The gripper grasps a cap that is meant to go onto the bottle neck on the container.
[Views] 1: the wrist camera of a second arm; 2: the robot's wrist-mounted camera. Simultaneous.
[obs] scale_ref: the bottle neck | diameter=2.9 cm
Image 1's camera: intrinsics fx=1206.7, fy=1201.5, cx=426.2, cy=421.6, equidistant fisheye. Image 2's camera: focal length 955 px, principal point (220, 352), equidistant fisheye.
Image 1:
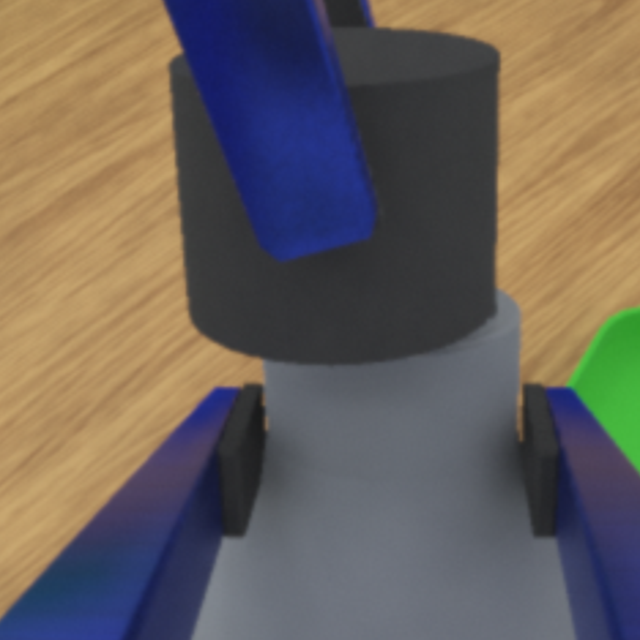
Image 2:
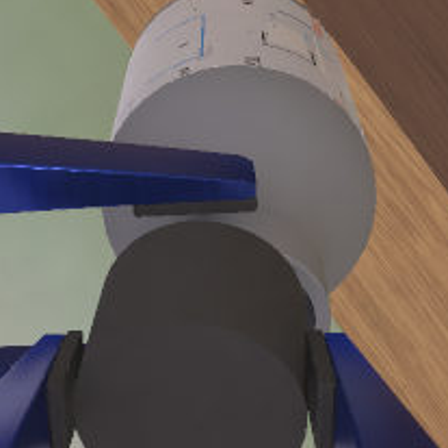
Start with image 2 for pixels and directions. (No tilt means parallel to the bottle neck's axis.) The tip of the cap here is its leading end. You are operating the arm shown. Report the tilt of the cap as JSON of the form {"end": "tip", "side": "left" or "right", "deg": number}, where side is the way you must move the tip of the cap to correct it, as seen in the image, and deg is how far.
{"end": "tip", "side": "left", "deg": 3}

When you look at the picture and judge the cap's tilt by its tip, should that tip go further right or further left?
The tip should go further left.

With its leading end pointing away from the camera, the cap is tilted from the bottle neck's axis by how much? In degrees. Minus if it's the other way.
0

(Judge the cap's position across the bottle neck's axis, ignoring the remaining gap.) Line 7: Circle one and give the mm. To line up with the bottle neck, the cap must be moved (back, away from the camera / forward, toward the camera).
Back, away from the camera, 4.8 mm

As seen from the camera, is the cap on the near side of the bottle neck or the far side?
near

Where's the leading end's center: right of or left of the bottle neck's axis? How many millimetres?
Left, 6.5 mm

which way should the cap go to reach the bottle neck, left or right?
right
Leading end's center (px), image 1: (341, 301)
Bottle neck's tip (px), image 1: (391, 306)
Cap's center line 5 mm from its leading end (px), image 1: (340, 257)
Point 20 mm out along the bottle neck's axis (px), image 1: (389, 128)
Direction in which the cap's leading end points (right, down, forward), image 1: [0.00, 0.88, 0.47]
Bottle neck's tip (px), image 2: (243, 324)
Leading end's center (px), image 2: (203, 309)
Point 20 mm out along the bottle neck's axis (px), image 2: (246, 403)
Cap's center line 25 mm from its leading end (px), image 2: (189, 412)
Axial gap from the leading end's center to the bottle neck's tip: 2.7 mm
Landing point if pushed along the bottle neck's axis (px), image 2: (203, 299)
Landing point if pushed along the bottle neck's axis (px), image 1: (342, 325)

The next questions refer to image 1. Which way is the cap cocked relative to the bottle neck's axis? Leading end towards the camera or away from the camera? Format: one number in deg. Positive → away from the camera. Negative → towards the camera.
3

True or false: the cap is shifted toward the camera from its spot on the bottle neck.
True

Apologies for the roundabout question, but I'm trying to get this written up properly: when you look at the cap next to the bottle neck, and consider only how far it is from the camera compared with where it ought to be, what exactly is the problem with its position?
It's too close to the camera
